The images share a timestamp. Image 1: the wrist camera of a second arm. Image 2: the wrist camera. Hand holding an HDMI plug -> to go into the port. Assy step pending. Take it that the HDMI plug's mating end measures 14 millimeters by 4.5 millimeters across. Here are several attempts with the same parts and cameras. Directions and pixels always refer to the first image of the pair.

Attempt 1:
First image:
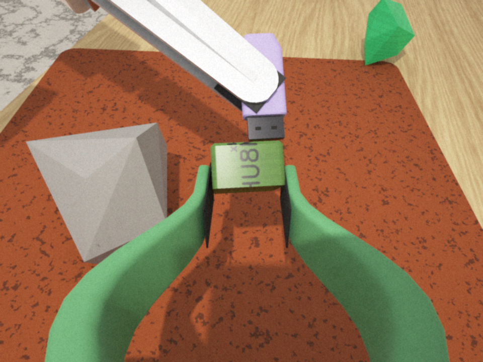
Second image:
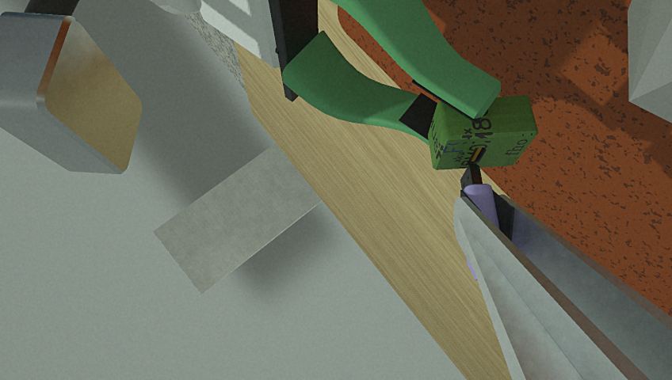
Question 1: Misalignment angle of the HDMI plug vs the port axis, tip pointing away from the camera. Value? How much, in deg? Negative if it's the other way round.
1
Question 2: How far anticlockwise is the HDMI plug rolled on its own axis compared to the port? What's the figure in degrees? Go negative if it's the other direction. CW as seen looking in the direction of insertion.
0
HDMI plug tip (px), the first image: (266, 140)
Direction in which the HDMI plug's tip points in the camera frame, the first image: [0.07, 1.00, -0.07]

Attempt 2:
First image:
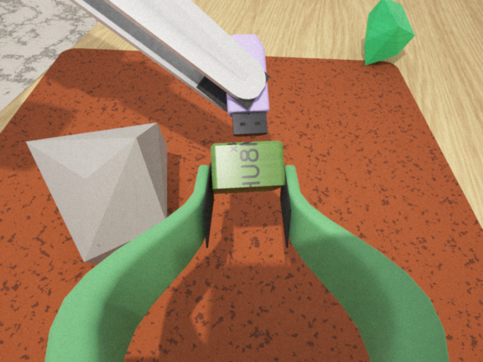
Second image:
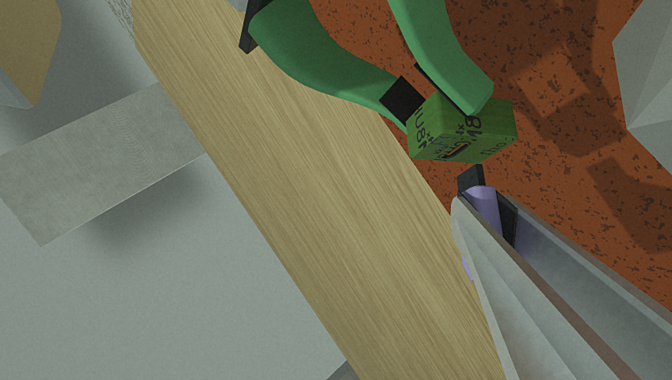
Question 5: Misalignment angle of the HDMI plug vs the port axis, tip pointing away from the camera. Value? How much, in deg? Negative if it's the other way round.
1
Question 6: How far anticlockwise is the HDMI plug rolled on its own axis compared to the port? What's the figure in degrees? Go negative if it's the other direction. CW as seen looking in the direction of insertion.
2
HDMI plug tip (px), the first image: (250, 135)
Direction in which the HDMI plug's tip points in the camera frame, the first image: [0.07, 0.99, -0.08]

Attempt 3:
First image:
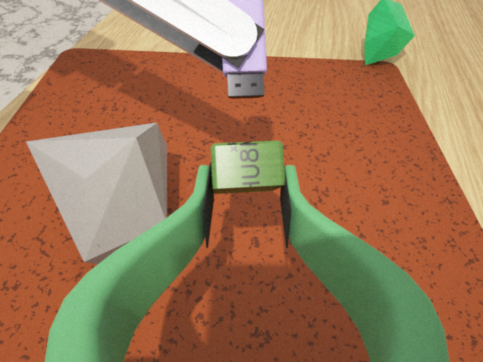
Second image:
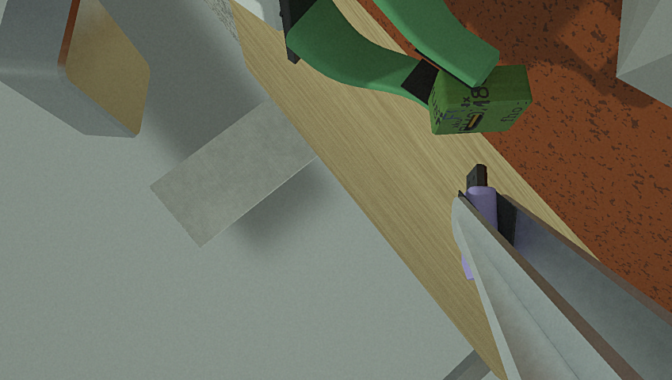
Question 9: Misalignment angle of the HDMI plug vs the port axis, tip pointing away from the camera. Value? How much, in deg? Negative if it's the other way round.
7
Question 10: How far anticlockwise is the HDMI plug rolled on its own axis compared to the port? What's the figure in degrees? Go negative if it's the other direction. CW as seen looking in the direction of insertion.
0
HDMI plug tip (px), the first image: (246, 97)
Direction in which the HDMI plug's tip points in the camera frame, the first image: [0.05, 1.00, 0.03]
